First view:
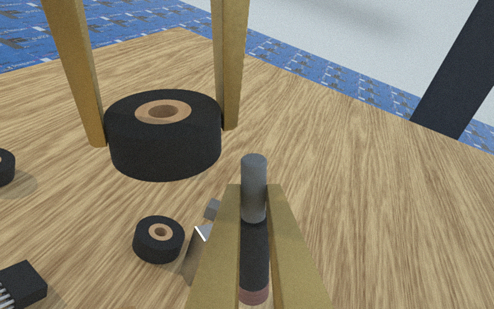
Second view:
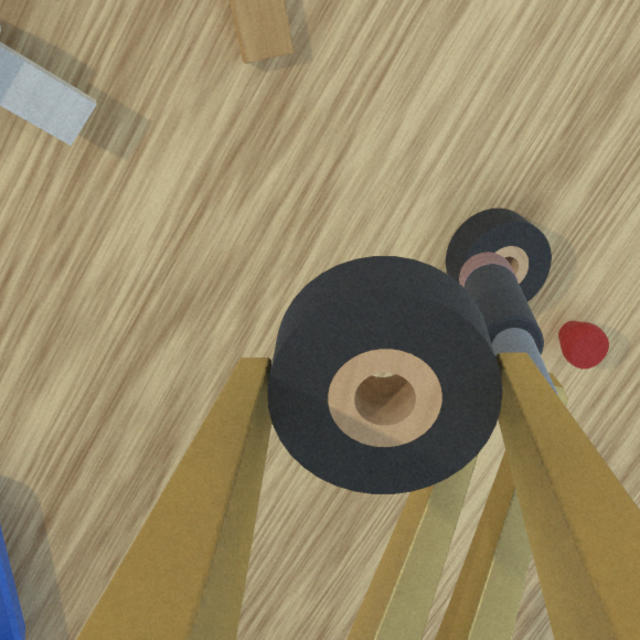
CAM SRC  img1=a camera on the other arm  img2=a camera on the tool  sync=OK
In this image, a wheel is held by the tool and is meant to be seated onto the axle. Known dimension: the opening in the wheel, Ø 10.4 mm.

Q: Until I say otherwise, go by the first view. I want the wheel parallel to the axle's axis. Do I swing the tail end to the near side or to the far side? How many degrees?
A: far side, 2°
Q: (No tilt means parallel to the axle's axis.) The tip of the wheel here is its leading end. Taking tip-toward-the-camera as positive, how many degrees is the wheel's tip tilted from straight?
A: -2 degrees
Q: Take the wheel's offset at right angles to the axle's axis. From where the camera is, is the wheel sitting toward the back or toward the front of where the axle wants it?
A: back
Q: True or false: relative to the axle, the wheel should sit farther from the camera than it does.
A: False
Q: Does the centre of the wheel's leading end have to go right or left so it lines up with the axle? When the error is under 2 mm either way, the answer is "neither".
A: right
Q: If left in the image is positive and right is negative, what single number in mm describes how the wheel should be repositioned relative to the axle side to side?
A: -31 mm
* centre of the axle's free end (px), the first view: (253, 158)
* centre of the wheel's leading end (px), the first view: (167, 151)
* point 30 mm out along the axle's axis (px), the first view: (254, 78)
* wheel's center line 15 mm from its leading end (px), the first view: (163, 115)
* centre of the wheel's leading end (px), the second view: (382, 352)
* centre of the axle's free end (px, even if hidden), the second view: (535, 405)
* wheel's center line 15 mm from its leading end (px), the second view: (384, 394)
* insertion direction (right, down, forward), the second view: [-0.01, -0.39, 0.92]
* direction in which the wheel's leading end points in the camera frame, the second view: [-0.02, -0.43, 0.90]
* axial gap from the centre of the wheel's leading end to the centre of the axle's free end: 1 mm
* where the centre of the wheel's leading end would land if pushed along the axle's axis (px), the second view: (382, 350)
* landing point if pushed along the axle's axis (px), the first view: (168, 154)
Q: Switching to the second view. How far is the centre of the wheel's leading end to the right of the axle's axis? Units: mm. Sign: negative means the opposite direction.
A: -26
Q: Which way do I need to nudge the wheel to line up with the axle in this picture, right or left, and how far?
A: Right, 26 mm
